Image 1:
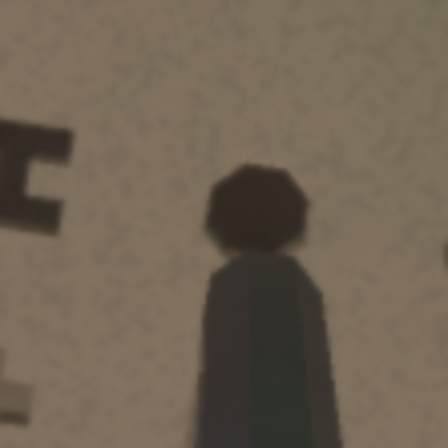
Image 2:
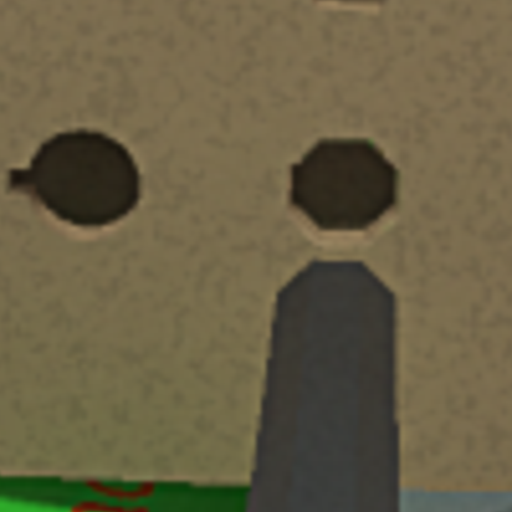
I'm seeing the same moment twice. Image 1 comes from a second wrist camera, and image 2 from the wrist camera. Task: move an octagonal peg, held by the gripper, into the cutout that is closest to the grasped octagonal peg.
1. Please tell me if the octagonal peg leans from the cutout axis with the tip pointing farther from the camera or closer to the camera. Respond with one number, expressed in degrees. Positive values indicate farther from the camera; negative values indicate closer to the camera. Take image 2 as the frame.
0.6
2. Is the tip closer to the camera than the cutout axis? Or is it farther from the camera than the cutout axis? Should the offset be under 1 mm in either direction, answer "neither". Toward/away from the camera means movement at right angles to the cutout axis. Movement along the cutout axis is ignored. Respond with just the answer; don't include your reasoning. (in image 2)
neither
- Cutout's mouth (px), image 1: (257, 214)
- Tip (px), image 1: (262, 305)
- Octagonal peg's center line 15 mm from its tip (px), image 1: (264, 365)
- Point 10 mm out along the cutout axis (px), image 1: (258, 241)
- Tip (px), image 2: (335, 315)
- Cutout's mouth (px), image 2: (343, 193)
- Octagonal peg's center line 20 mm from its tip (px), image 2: (329, 421)
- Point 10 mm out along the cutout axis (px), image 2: (341, 230)
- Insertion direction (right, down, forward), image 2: [0.02, -0.31, 0.95]
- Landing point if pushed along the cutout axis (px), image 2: (342, 192)
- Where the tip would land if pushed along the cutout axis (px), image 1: (258, 215)
